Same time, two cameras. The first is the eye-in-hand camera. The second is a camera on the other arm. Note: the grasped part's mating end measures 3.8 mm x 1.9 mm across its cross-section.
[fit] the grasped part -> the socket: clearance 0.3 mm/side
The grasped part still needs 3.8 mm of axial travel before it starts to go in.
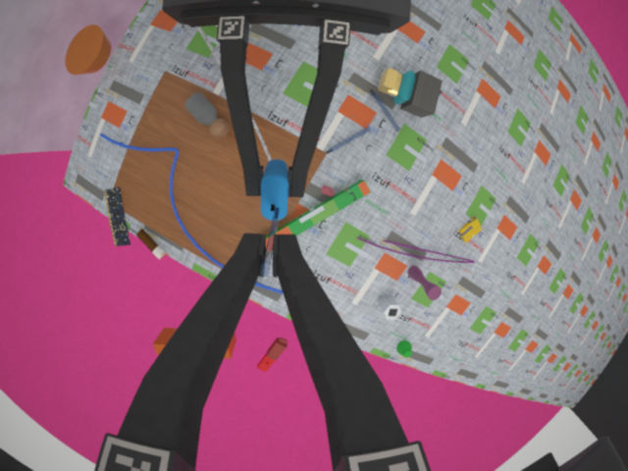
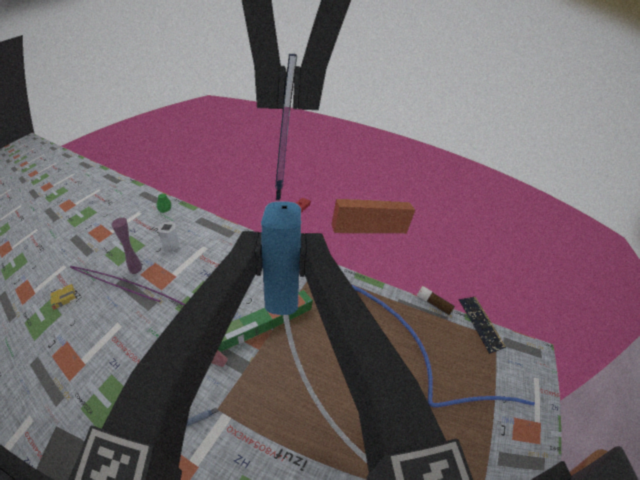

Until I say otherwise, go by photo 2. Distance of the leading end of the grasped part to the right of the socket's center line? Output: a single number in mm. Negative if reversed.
-3.0
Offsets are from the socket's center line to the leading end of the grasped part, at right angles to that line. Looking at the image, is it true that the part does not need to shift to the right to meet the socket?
No
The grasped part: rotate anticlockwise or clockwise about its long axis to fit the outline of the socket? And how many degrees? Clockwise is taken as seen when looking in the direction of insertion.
Unclear from this view: somewhere between 15.0 degrees clockwise and 27.0 degrees anticlockwise. A closer look or another angle would help.
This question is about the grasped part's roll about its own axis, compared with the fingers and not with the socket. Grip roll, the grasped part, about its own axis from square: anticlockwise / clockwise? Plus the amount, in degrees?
Hard to tell from this view: somewhere between 22.0 degrees clockwise and 21.0 degrees anticlockwise. A closer look or another angle would help.
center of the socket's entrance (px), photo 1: (272, 207)
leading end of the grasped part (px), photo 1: (277, 210)
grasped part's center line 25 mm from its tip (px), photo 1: (273, 227)
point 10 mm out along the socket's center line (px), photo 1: (272, 214)
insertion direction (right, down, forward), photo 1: [-0.10, -0.45, 0.89]
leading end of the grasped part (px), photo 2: (278, 199)
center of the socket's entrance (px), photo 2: (284, 207)
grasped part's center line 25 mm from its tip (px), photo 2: (282, 145)
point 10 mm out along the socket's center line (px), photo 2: (285, 186)
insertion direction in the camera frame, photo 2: [-0.07, 0.90, 0.44]
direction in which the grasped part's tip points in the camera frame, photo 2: [-0.12, 0.90, 0.43]
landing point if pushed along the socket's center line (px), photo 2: (278, 207)
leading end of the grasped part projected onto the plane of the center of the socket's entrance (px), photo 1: (277, 207)
